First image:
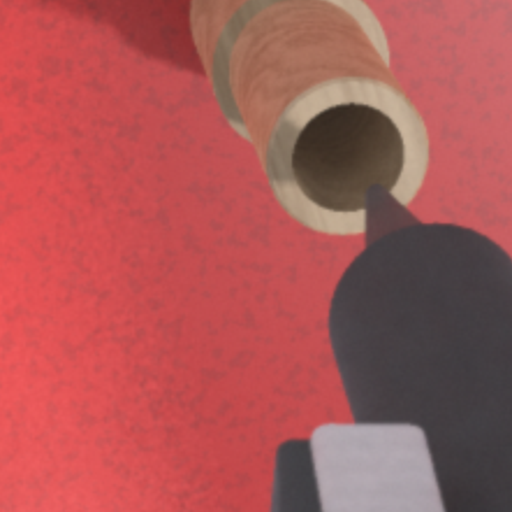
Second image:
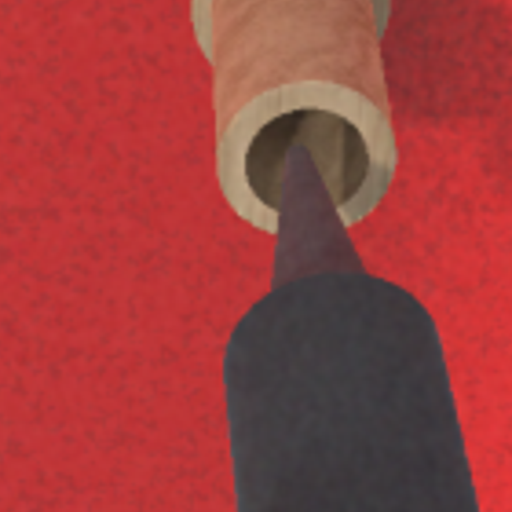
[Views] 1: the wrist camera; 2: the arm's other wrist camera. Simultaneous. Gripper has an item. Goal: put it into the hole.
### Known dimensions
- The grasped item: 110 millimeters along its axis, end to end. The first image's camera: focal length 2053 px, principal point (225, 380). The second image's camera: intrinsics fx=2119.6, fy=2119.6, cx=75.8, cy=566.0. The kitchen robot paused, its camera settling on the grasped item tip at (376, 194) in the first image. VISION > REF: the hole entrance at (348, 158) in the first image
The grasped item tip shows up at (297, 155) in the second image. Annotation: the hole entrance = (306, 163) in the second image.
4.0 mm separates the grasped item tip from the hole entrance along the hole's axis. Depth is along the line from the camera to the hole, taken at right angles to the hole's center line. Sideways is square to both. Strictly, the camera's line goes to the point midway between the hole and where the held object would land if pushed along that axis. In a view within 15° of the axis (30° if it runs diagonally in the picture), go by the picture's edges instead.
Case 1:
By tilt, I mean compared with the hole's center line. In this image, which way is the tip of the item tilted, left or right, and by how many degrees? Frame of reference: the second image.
Left, 2 degrees
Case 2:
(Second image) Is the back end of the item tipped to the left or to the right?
right
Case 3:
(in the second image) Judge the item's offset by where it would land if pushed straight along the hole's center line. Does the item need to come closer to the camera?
No.
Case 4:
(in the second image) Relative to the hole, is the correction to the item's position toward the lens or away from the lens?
Away from the lens
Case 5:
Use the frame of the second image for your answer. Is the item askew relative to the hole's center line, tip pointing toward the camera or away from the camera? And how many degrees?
toward, 1°
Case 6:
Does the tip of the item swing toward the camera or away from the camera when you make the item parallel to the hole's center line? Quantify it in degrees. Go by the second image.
away, 1°
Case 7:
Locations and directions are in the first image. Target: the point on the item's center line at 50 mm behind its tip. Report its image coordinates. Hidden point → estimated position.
(465, 404)
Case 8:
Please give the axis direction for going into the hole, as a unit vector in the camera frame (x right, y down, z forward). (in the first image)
[-0.12, -0.42, 0.90]
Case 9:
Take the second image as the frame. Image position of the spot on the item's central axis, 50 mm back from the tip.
(354, 501)
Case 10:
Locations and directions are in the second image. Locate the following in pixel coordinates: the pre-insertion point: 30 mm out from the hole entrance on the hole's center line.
(325, 344)
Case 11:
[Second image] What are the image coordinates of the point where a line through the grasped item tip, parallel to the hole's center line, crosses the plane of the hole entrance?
(295, 133)
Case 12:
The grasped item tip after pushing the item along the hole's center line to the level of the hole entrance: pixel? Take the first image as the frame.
(369, 181)
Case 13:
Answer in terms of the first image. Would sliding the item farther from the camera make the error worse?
Yes
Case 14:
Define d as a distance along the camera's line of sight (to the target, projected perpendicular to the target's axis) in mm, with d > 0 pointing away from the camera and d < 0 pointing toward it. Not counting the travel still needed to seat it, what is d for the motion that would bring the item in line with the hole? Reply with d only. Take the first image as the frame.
-3.4
